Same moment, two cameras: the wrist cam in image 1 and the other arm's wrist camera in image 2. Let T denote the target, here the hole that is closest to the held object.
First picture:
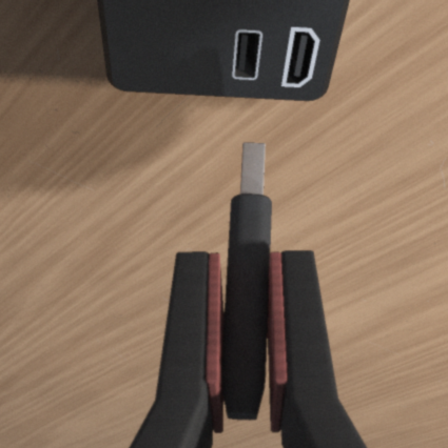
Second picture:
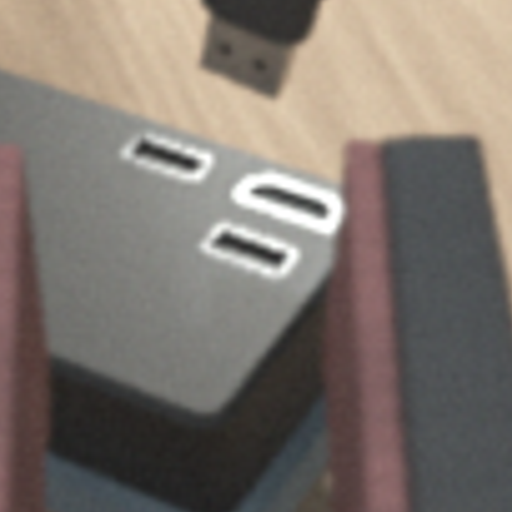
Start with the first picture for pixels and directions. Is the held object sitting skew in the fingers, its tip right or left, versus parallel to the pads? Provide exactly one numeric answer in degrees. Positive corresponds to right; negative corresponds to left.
3

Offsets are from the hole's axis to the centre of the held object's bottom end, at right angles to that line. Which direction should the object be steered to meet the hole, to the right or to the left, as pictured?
It should be steered to the left.

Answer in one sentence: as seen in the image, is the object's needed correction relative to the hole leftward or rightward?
Its needed correction is leftward.

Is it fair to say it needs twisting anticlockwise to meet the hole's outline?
No

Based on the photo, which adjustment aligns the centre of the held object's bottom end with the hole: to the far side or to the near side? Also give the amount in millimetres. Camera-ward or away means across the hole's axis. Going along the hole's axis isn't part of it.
far side, 0.3 mm

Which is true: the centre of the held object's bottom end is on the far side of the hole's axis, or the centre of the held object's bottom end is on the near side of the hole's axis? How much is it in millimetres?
near side, 0.3 mm

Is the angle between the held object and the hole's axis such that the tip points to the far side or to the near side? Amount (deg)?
near side, 13°

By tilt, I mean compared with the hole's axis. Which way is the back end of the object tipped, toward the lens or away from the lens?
Away from the lens

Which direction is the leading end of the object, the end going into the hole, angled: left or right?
right

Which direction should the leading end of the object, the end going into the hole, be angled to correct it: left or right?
left
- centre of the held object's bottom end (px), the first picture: (253, 157)
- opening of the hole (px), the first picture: (246, 55)
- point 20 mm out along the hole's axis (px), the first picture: (248, 115)
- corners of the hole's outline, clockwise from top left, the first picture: (238, 31), (260, 32), (255, 78), (234, 76)
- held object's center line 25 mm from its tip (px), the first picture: (248, 271)
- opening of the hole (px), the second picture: (250, 250)
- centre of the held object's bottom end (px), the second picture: (243, 75)
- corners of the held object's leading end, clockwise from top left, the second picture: (211, 48), (288, 82), (275, 103), (197, 68)
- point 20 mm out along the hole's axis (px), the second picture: (245, 148)
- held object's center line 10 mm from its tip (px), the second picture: (254, 25)
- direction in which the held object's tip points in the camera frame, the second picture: [-0.12, 0.59, 0.79]
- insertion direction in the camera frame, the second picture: [0.06, 0.72, 0.69]
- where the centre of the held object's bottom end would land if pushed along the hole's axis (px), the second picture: (250, 245)
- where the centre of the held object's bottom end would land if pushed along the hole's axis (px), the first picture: (250, 54)

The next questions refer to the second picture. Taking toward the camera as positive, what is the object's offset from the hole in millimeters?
-0.9 mm

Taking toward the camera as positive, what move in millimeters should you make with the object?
0.9 mm
